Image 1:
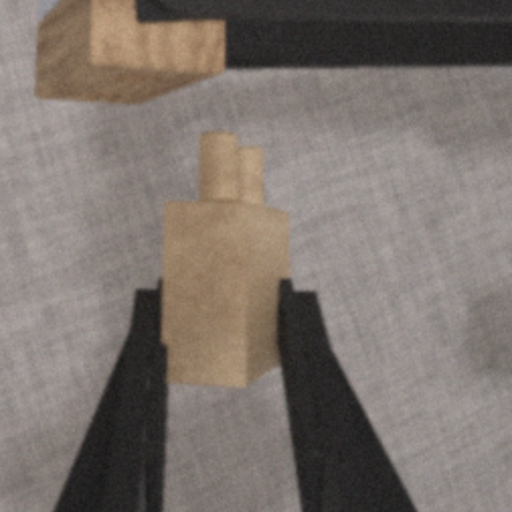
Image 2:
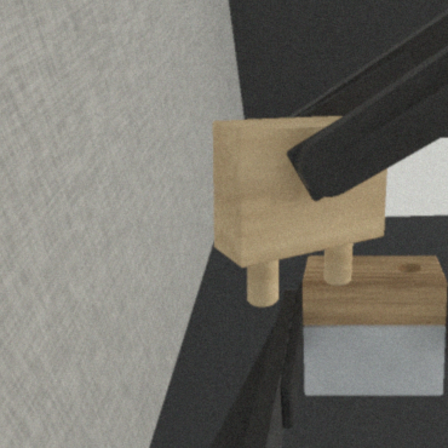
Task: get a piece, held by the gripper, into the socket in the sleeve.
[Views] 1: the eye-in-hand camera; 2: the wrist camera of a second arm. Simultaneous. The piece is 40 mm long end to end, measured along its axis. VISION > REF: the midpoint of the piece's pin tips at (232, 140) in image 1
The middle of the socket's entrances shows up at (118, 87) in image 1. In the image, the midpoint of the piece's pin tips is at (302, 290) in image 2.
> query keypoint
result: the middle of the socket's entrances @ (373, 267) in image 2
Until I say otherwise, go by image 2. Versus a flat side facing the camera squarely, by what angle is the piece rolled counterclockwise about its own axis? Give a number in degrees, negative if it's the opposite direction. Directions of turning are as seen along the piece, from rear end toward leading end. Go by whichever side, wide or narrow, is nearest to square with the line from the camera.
33
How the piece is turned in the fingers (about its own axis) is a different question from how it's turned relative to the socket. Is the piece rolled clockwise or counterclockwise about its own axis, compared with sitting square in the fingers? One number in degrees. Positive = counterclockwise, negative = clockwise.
17
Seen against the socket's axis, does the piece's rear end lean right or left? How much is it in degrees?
2° right
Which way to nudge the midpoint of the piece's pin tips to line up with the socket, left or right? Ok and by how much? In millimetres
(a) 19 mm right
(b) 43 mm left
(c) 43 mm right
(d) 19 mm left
a
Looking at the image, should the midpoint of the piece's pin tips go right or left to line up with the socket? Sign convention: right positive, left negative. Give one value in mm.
19
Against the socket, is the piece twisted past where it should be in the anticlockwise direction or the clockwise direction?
anticlockwise
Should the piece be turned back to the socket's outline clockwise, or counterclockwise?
clockwise
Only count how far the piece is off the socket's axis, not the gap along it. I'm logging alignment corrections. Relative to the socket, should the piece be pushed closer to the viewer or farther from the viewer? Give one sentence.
It should be pushed farther from the viewer.
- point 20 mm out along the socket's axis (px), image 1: (114, 218)
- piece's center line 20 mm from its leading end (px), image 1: (232, 251)
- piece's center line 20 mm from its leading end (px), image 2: (304, 209)
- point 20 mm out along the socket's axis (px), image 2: (374, 201)
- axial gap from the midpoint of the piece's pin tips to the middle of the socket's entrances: 6 mm
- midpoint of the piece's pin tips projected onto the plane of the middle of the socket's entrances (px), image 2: (302, 312)
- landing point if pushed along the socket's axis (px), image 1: (233, 109)
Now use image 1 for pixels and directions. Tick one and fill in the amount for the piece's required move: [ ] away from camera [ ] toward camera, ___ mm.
Toward camera, 26 mm
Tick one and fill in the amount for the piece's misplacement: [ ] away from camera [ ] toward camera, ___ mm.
Away from camera, 26 mm
